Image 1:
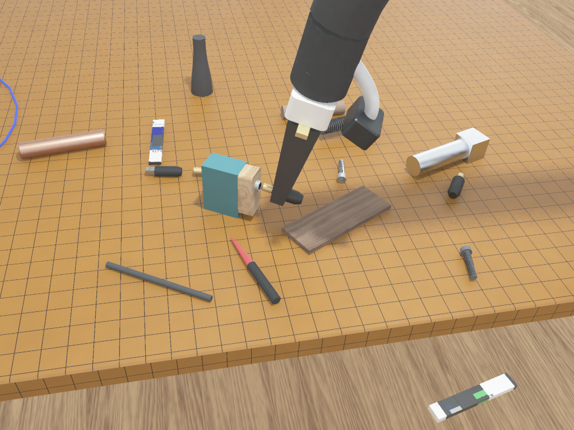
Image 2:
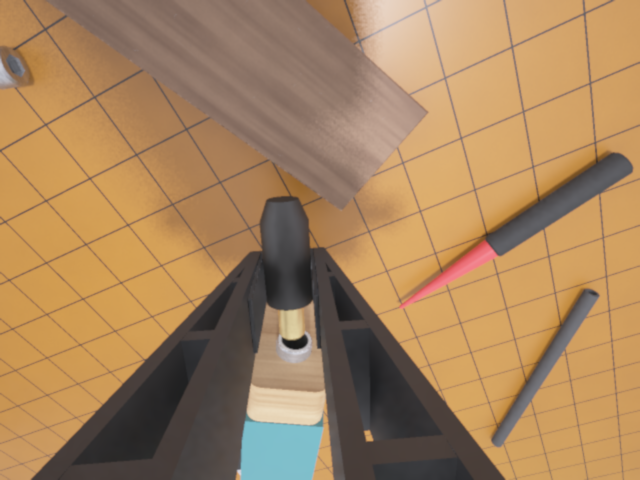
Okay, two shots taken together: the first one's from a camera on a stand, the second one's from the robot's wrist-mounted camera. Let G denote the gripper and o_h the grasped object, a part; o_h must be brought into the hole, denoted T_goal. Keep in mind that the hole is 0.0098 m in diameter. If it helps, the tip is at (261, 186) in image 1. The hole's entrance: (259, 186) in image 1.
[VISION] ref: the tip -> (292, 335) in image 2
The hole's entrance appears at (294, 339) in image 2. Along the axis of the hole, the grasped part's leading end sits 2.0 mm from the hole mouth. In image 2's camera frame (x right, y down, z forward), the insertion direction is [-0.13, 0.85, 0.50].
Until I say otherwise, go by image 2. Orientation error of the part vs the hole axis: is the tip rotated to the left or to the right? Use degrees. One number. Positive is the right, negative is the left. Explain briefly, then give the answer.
Tip at (292, 335)
30 mm back along its center line: (286, 256)
If it were straight, that would be at (301, 266)
The difference has a component of 16.2 px to the left
At about 3.09 px/mm, that's 16.2 / 3.09 = 5.2 mm
Its back end leans asin(5.2 / 30) = 10° that way, so its tip points to the right
Final answer: 10
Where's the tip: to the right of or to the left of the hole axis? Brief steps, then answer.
Tip at (292, 335), hole at (294, 339)
Gap along the axis ≈ 2.0 mm
Pushed straight in, it lands at (292, 339)
Its miss has a component of 2.7 px to the left
Scale that way ≈ 2.78 px/mm
Offset = 2.7 / 2.78 = 1.0 mm
Final answer: left
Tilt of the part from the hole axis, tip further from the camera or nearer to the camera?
nearer
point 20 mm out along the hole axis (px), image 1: (276, 190)
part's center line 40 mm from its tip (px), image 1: (294, 197)
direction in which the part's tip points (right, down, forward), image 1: [-0.95, -0.32, -0.04]
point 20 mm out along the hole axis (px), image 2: (300, 296)
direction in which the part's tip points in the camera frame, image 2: [0.04, 0.95, 0.31]
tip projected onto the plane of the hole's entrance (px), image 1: (260, 185)
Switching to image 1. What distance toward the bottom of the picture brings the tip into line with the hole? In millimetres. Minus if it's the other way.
0.6
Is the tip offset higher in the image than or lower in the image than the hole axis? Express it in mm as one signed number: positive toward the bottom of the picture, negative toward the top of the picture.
-0.6
